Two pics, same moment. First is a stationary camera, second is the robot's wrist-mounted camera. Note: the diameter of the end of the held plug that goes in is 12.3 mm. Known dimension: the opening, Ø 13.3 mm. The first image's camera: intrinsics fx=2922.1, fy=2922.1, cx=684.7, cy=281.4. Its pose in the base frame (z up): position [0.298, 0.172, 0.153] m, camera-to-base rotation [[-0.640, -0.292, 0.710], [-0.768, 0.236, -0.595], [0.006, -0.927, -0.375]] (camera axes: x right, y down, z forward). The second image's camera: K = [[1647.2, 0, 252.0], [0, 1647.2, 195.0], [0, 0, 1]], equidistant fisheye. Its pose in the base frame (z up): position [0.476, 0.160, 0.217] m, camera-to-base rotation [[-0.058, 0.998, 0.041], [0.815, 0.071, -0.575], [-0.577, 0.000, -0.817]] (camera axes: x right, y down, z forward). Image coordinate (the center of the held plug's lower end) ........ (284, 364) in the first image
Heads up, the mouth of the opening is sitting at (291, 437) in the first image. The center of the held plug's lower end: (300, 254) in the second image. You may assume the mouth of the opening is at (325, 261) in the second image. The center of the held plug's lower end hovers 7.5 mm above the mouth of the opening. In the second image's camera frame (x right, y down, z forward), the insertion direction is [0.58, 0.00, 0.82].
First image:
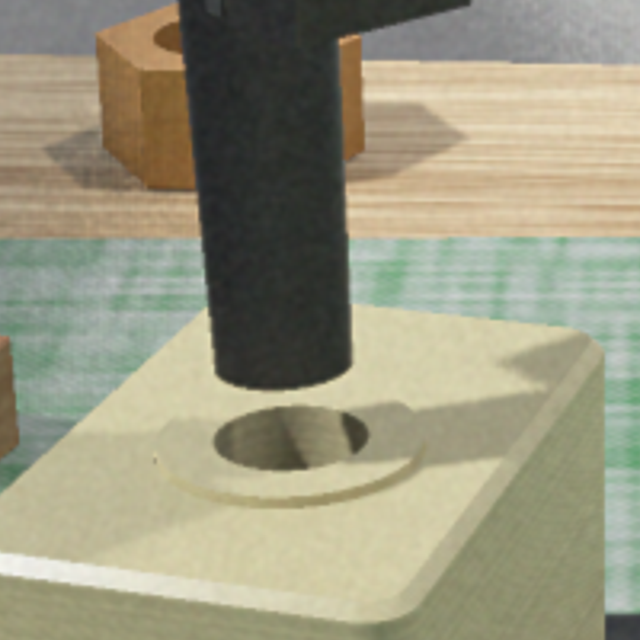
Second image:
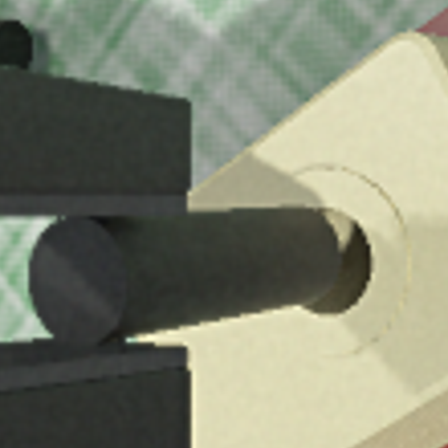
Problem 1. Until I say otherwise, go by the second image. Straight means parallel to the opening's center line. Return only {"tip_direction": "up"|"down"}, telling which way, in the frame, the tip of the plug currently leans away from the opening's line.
{"tip_direction": "up"}

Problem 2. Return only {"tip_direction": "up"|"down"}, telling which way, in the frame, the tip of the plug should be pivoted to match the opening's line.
{"tip_direction": "down"}

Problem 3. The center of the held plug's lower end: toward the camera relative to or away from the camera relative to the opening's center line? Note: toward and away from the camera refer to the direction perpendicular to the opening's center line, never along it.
Toward

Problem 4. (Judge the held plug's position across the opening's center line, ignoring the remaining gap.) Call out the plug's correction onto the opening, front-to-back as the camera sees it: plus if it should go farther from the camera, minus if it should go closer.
+1.2 mm
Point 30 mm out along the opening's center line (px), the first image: (275, 103)
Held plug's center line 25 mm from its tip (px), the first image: (263, 78)
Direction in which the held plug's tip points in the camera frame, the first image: [0.02, 0.94, 0.35]
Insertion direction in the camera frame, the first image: [-0.01, 0.93, 0.38]
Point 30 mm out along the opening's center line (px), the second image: (174, 270)
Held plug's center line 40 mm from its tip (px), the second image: (75, 281)
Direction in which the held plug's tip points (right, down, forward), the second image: [0.58, -0.04, 0.82]
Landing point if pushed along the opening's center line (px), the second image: (333, 253)
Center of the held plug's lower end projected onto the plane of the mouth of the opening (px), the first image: (288, 445)
